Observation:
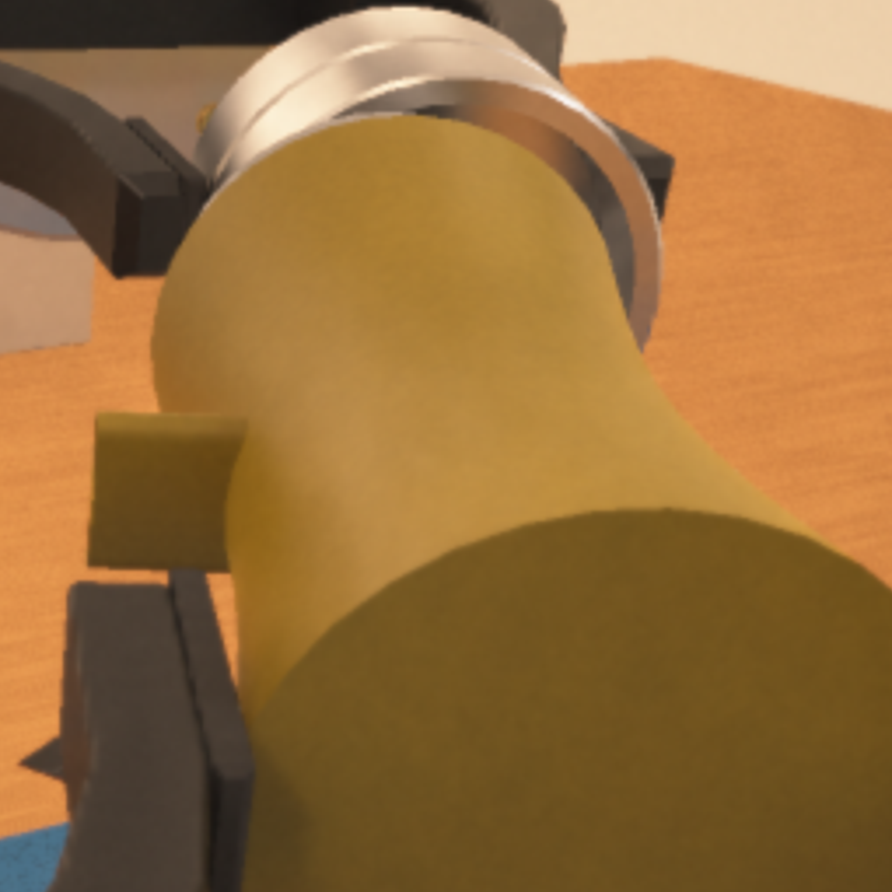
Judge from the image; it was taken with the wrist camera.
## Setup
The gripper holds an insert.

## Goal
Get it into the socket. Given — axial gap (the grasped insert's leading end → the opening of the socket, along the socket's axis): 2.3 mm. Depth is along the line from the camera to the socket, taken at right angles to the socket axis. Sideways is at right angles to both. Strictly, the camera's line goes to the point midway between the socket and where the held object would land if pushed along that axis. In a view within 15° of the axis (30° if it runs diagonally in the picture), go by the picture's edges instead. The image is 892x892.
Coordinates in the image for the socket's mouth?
(435, 302)
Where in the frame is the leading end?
(364, 304)
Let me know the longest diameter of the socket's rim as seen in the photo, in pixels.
412 px
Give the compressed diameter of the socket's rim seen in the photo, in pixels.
359 px
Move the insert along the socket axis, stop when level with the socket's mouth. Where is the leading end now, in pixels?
(358, 293)
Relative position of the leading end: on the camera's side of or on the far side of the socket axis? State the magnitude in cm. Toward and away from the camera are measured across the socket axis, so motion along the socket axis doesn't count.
camera's side, 0.39 cm
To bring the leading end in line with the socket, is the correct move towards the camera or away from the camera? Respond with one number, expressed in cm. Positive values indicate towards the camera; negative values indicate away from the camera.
-0.39
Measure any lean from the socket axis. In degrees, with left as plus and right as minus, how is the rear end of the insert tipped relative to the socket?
+2°
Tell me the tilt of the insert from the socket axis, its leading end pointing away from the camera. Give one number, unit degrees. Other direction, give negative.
1
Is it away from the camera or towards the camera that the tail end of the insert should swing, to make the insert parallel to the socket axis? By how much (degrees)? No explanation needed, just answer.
away, 1 degree
